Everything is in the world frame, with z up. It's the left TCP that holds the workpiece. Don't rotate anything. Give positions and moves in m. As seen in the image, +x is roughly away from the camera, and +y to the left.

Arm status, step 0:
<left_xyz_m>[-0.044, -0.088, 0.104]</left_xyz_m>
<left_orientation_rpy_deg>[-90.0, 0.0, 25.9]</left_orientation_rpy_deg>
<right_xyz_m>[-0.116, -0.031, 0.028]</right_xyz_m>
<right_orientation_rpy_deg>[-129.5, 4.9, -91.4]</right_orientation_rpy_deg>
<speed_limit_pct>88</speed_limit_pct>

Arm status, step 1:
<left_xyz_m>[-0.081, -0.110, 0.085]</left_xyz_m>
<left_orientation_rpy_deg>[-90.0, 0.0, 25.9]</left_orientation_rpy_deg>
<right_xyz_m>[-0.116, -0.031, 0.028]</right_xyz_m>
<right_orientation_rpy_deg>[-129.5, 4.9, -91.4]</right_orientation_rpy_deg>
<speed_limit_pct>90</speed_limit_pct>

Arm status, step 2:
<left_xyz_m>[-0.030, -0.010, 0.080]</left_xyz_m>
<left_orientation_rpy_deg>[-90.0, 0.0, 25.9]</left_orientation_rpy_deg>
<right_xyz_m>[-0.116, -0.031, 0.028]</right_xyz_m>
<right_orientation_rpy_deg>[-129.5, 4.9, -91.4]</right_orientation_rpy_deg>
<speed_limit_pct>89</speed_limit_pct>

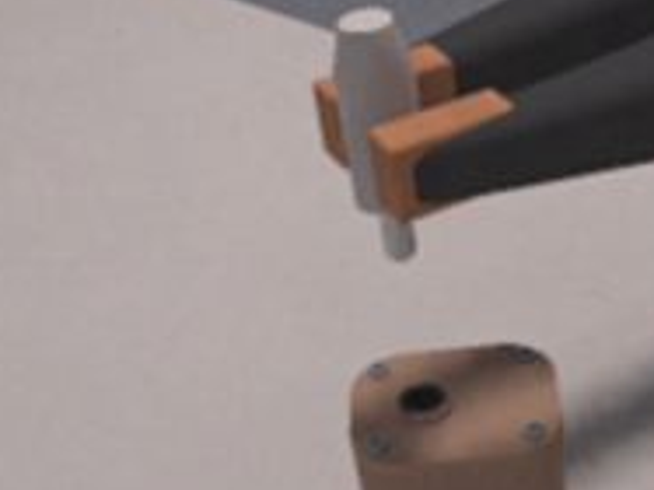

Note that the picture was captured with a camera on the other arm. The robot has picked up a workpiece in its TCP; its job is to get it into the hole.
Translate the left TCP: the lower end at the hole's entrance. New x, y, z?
[-0.030, -0.010, 0.050]
